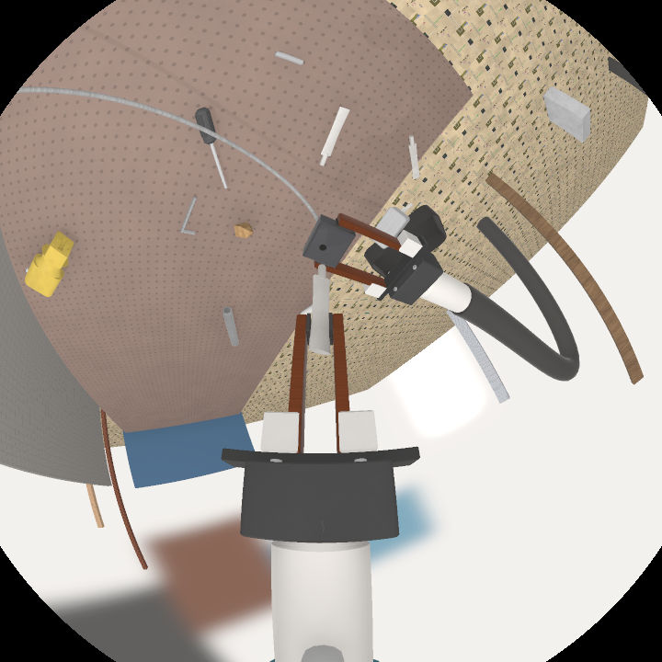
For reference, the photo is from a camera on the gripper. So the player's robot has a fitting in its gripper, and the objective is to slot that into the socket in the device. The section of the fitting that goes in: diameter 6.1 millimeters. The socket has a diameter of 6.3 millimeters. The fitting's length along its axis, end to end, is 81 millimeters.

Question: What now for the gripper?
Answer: It's lined up and straight, so slide it straight in.
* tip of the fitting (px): (322, 267)
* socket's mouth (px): (322, 247)
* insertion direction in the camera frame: [0.00, -0.78, 0.63]
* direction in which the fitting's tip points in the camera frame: [-0.01, -0.78, 0.62]
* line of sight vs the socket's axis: 31.9°
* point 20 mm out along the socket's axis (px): (322, 260)
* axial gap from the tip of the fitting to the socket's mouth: 29.8 mm
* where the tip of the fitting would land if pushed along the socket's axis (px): (322, 247)
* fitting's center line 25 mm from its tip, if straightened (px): (321, 287)
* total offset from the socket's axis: 0.1 mm
